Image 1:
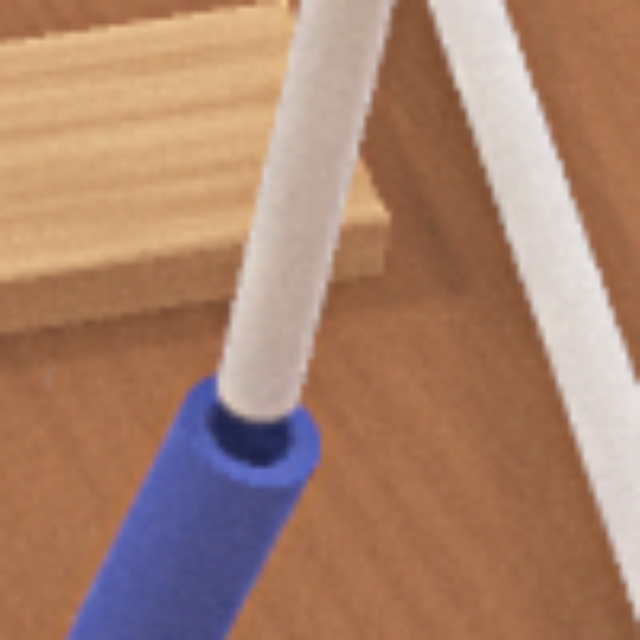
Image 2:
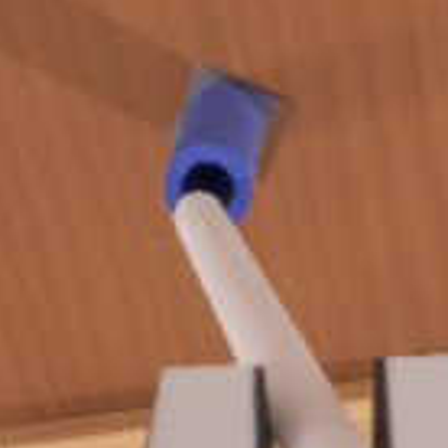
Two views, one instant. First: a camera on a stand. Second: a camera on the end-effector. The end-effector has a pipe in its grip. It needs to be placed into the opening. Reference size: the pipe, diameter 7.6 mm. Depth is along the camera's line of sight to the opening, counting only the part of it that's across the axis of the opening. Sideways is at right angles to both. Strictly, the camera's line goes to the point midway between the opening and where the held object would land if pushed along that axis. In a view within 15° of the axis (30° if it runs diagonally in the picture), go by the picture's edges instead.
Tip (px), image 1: (258, 387)
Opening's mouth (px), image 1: (251, 430)
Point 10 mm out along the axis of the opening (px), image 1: (287, 359)
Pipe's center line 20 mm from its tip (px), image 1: (290, 247)
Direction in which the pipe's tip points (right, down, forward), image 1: [-0.08, 0.65, 0.76]
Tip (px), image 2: (198, 217)
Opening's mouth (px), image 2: (207, 188)
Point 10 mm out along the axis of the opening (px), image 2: (204, 205)
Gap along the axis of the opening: 1.3 mm
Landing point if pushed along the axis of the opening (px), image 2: (199, 214)
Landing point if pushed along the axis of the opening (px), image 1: (254, 396)

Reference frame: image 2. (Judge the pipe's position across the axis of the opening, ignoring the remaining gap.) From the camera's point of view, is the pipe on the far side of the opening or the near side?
The far side

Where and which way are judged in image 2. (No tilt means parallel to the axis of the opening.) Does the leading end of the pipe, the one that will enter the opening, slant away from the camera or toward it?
away

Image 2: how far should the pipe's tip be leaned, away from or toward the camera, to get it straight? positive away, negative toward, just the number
-4°

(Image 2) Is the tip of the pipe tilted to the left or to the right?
The tip is tilted to the left.
